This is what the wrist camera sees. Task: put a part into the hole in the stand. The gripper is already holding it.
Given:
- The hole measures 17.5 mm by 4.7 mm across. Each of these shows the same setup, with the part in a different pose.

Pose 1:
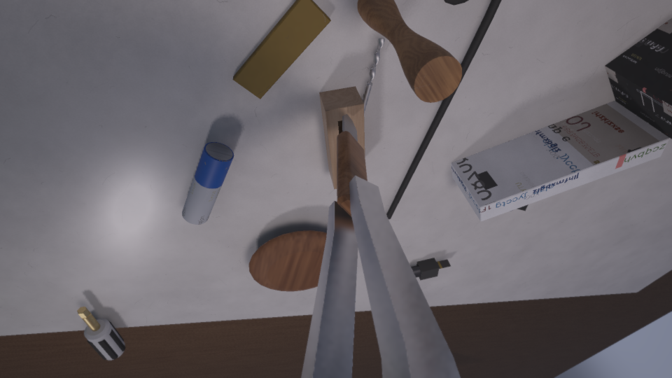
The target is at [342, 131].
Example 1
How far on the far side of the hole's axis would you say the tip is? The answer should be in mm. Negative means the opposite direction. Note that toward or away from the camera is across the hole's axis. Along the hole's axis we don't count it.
-9.7

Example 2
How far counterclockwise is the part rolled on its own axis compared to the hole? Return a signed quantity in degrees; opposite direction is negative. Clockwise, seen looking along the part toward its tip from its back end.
32

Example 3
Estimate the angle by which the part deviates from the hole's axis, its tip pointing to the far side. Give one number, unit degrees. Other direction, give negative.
7

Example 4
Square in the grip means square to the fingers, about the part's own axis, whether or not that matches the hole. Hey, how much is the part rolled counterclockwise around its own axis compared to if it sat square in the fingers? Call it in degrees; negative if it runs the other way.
-22

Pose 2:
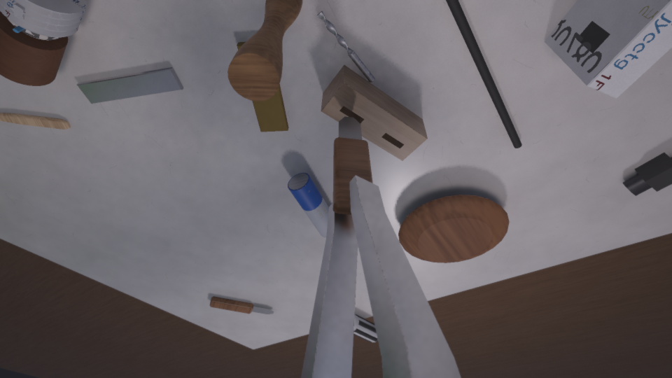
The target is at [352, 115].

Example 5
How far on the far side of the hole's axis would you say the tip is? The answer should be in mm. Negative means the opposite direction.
-0.1

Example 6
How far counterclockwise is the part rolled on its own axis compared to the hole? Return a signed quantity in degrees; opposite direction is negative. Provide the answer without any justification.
28

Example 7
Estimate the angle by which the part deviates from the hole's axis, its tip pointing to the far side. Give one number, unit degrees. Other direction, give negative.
4

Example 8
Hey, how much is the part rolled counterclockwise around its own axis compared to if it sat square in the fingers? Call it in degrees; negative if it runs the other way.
24

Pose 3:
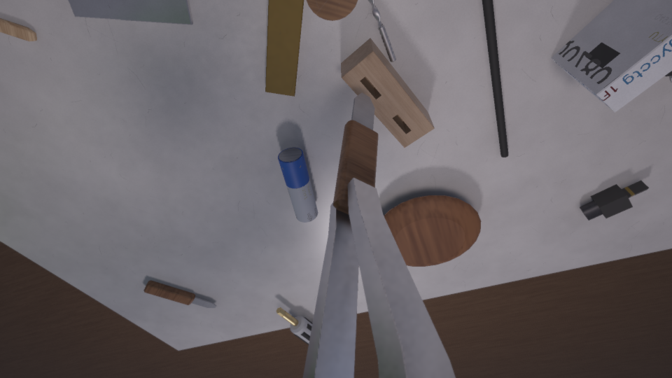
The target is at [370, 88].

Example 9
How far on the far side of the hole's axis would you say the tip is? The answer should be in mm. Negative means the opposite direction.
-3.0

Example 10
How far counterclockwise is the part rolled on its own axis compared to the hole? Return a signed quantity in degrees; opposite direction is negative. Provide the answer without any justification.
18

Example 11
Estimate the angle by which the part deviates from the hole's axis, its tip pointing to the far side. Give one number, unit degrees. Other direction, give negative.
-11

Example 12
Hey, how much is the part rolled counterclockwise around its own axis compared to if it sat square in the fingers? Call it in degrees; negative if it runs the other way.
0

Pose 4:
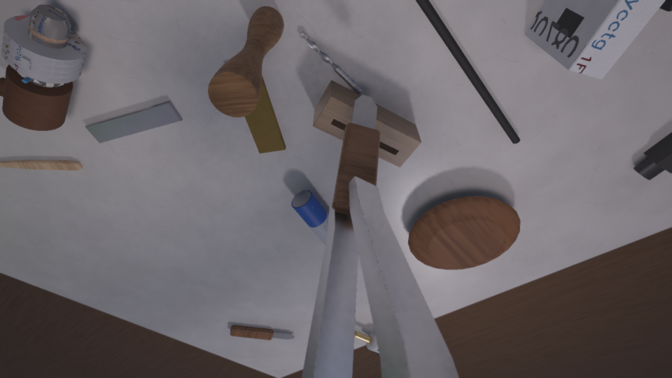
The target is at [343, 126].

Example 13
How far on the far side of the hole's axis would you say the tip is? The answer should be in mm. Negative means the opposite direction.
-22.8

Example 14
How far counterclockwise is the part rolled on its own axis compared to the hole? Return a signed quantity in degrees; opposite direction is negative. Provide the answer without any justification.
14

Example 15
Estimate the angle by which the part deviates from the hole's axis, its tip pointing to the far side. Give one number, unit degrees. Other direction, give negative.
-11

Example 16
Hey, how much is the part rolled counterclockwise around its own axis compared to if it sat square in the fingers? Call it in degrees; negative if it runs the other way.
16

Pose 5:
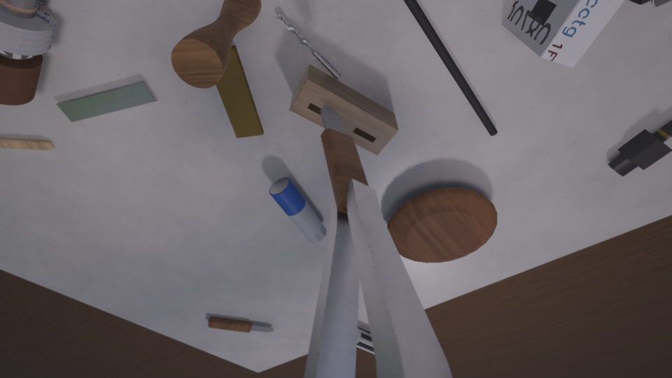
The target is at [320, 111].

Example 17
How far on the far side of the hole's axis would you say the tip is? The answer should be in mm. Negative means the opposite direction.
-8.9

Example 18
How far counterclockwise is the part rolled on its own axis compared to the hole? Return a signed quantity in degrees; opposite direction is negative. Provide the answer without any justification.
0

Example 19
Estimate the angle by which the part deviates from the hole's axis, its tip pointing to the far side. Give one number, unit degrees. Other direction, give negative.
-6

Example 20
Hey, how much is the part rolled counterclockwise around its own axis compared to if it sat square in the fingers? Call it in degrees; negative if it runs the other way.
0

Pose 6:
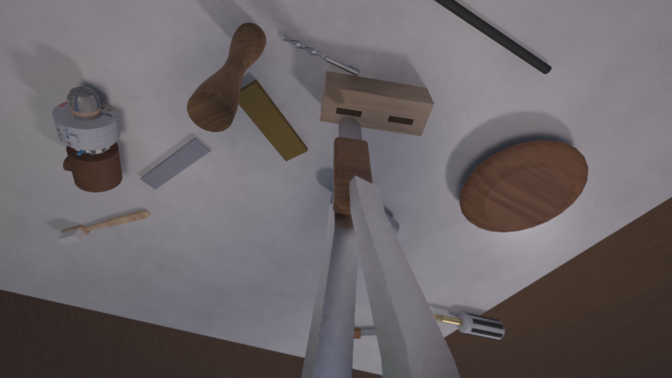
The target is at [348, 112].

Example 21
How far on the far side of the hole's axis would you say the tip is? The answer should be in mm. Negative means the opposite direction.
-0.1

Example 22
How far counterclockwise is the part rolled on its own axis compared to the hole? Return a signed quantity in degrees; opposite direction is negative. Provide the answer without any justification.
0

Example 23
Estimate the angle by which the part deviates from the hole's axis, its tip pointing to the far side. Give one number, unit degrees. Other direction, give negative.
0

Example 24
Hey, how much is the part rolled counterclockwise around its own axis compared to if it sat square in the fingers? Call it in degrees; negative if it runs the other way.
21

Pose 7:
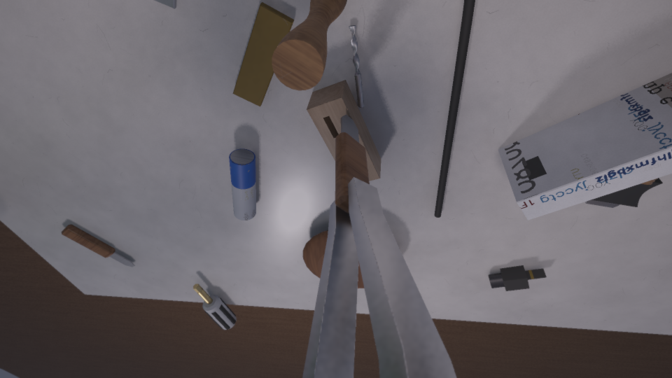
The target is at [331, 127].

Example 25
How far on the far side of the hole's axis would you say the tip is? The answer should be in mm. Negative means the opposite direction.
-10.7

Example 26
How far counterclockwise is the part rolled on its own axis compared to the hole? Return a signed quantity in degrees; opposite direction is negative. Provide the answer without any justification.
23

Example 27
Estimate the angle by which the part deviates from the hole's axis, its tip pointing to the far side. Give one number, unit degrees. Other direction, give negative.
4

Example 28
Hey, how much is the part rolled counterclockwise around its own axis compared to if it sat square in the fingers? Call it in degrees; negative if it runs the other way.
-11
